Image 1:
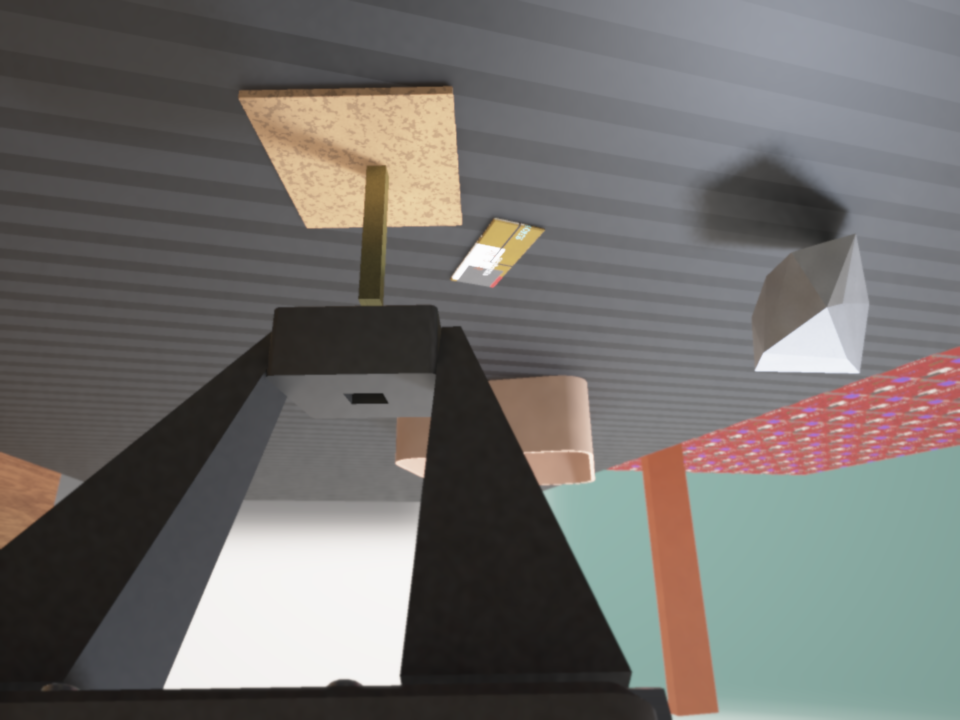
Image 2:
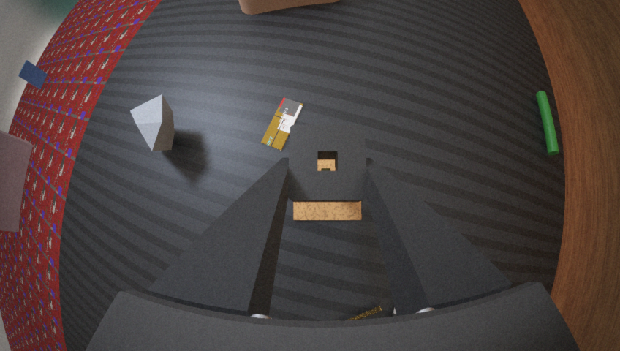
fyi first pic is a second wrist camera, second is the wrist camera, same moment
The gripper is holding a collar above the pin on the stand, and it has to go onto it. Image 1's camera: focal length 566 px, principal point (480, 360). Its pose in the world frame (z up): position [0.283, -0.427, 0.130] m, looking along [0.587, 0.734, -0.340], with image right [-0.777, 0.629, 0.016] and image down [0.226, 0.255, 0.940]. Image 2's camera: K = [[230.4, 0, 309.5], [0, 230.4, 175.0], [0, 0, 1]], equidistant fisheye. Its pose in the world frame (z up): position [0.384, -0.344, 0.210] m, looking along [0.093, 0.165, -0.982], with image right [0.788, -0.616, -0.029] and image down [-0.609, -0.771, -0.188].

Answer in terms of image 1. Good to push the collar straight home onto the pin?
Yes. It's lined up and straight, so slide it straight on.
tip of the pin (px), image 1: (370, 303)
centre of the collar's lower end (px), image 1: (370, 336)
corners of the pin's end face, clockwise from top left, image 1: (358, 299), (379, 298), (383, 308), (362, 308)
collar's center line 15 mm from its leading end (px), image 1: (367, 383)
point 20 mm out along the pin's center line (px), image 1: (367, 364)
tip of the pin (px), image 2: (325, 172)
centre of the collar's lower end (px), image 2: (326, 168)
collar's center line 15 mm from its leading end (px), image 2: (327, 162)
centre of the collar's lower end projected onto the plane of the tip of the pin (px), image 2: (325, 171)
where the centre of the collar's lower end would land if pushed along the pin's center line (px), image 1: (371, 304)
